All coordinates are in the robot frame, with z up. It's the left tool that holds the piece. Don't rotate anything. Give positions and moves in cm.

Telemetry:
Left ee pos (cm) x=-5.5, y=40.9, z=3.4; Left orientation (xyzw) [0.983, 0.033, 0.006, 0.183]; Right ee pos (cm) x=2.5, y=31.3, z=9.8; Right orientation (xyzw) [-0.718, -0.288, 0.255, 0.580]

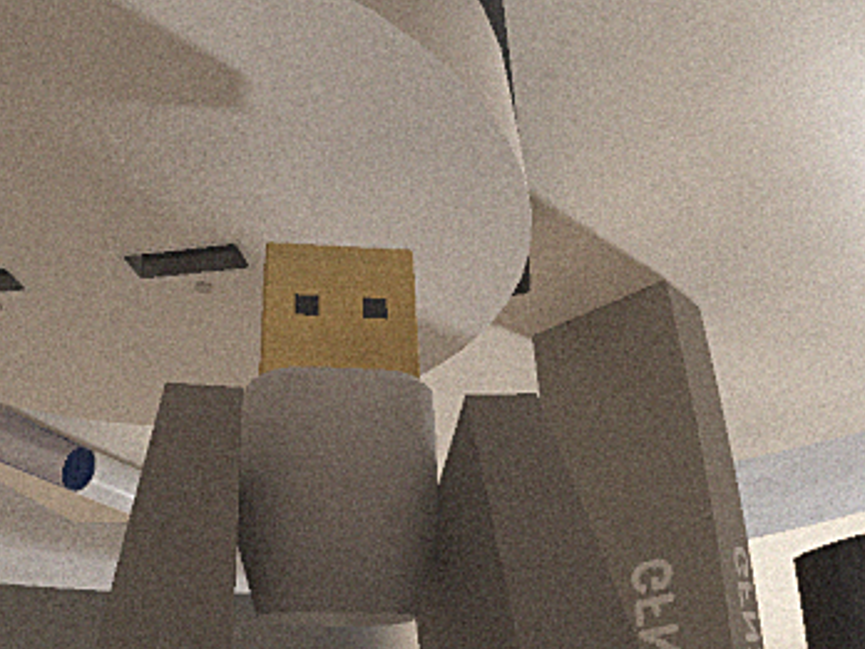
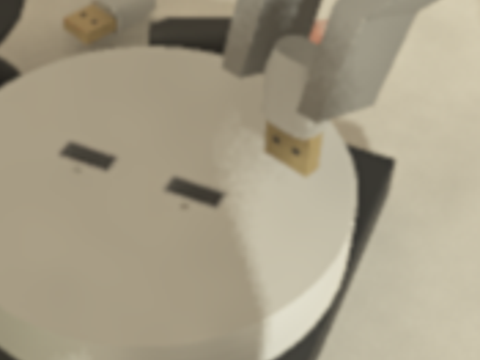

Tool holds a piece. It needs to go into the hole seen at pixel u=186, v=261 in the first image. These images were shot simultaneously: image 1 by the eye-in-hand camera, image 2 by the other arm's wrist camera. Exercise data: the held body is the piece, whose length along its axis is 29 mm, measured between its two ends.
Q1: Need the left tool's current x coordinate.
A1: -5.5
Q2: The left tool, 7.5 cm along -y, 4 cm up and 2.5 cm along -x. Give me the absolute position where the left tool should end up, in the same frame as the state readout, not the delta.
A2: x=-8.0, y=33.4, z=7.4
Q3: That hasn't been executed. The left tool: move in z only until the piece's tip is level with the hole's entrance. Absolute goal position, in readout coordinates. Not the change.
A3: x=-5.5, y=40.9, z=2.6
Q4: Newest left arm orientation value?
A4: [0.983, 0.033, 0.006, 0.183]
